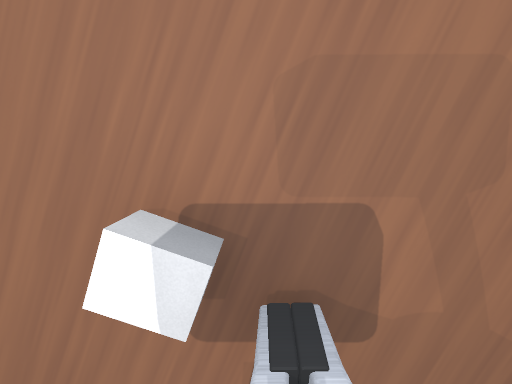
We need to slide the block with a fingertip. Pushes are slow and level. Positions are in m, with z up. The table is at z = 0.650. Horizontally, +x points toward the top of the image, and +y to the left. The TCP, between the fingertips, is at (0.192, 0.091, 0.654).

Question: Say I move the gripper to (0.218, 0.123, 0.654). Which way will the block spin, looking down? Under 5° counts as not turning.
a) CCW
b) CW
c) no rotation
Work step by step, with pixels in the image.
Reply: The push goes from (289, 326) to (205, 264).
In the image, it goes mostly left.
The center of mass is at (161, 269). Projected to the push's height, it's at (168, 260).
The push's line passes above the center of mass.
Pushing left, above the center of mass, turns it counterclockwise.
Answer: a

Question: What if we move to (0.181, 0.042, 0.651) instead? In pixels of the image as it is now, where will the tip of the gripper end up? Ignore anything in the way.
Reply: (407, 346)

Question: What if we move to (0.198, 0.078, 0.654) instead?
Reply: (323, 314)

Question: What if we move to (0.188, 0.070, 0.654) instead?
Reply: (341, 335)
